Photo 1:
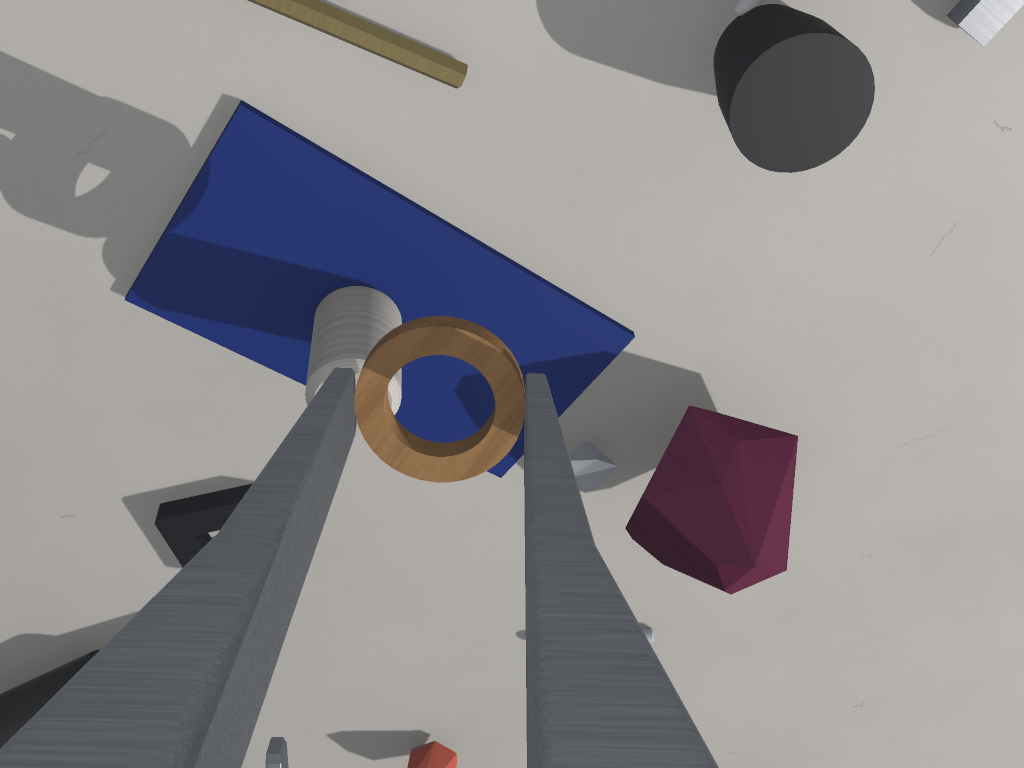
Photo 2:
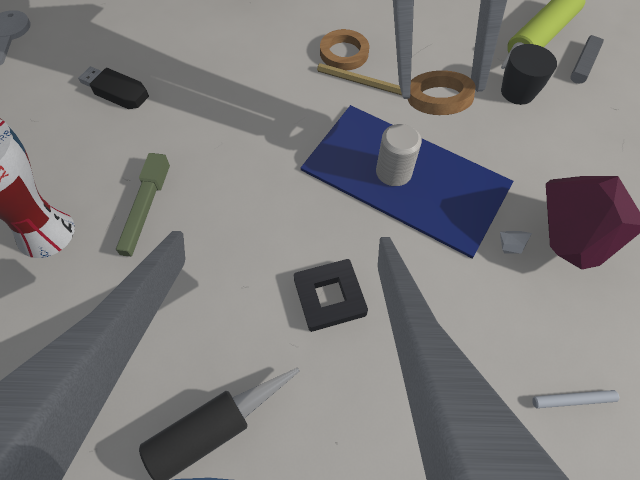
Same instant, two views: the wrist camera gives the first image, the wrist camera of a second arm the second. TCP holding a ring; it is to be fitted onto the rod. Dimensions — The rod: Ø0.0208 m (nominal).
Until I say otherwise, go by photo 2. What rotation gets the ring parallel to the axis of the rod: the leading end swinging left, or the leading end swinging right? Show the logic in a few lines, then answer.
Leading end at (440,97)
10 mm back along its center line: (441,79)
If it were straight, that would be at (444,83)
The difference has a component of 3.7 px left
At about 2.04 px/mm, that's 3.7 / 2.04 = 1.8 mm
Its tail end leans asin(1.8 / 10) = 10° that way, so its leading end points right
So: Left
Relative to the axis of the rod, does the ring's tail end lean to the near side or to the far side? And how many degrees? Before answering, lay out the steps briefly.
Leading end at (440,97)
10 mm back along its center line: (441,79)
If it were straight, that would be at (444,83)
The difference has a component of 3.2 px to the far side
At about 1.44 px/mm, that's 3.2 / 1.44 = 2.2 mm
Its tail end leans asin(2.2 / 10) = 13° that way, so its leading end points to the near side
So: Far side, 13°
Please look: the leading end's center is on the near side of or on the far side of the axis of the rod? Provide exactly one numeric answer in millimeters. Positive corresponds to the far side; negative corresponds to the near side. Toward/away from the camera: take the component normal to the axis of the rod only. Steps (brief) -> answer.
Photo 2: leading end at (440,97), rod at (402,136)
Photo 1: leading end at (442,393), rod at (353,402)
Let g be the gap along the axis, d the offset away from photo 2's camera, and s the offset to the right in photo 2
s ≈ 13.6 mm
In photo 2 it looks 22.7 mm out along the axis: 0.66 g + 0.75 d - 0.03 s = 22.7
In photo 1 it looks -2.7 mm out along the axis: 0.64 g - 0.75 d + 0.17 s = -2.7
Solving: g = 13.9 mm, d = 18.6 mm
So: 18.6
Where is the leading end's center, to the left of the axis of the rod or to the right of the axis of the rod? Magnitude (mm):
Right, 13.6 mm
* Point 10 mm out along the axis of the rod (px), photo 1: (351,432)
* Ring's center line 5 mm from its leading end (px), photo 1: (440,404)
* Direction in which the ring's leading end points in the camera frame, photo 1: [0.00, -0.38, 0.92]
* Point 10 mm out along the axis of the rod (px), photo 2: (405,123)
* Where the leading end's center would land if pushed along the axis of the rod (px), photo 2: (434,116)
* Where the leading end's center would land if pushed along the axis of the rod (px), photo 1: (440,352)
